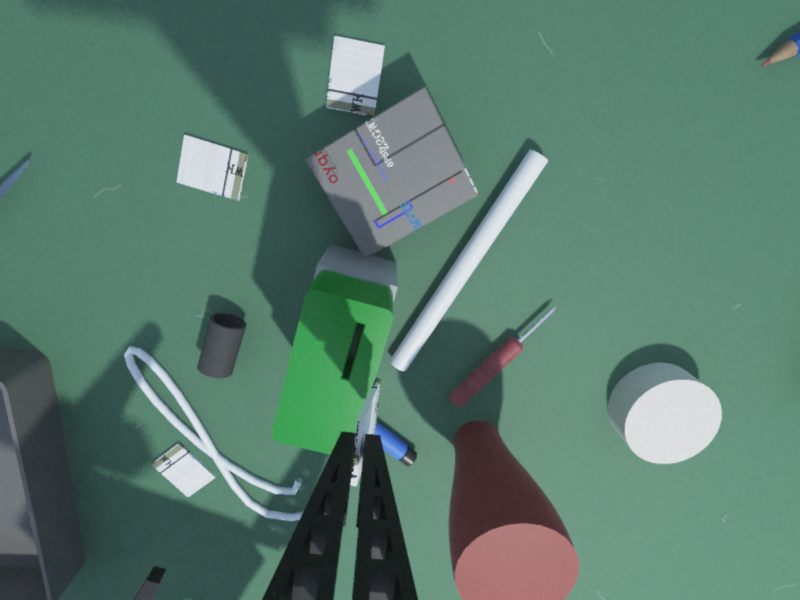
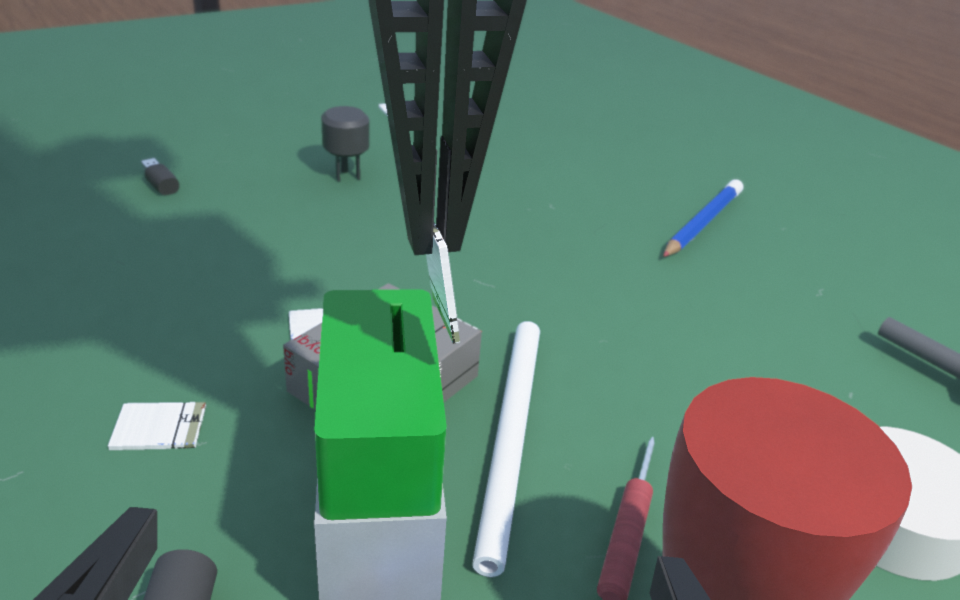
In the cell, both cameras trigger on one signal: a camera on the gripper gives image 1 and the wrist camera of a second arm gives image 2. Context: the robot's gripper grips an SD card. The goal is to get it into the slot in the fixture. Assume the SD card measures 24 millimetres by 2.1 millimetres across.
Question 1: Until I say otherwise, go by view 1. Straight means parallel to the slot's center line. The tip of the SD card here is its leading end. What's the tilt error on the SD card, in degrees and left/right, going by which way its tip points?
9° right

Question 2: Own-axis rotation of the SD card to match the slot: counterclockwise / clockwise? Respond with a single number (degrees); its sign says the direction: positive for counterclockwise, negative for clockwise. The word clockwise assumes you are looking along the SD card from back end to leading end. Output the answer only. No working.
-10

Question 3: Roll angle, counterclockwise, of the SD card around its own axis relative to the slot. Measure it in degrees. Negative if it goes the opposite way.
+10

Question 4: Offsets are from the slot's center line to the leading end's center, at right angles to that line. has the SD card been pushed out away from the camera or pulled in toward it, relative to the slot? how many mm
pushed out away from the camera, 16 mm

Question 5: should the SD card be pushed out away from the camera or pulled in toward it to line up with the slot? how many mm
pulled in toward the camera, 16 mm

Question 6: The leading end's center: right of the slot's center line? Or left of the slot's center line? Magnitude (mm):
right, 11 mm

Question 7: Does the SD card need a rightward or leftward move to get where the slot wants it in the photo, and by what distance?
Leftward, 11 mm

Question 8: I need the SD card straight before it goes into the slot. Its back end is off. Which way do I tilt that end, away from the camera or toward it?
Away from the camera.

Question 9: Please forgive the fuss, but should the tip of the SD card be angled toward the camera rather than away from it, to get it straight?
Yes
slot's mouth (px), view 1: (352, 352)
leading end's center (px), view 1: (375, 406)
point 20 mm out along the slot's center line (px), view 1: (348, 375)
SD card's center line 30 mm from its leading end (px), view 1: (358, 450)
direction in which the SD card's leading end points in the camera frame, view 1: [0.14, -0.26, 0.96]
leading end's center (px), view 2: (446, 320)
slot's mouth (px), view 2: (397, 326)
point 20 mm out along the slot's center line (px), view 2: (398, 273)
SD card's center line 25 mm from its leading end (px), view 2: (435, 247)
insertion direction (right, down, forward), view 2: [-0.07, 0.82, 0.56]
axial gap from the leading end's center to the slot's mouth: 12 mm
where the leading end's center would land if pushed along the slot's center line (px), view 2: (444, 353)
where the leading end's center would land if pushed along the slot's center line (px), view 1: (376, 390)
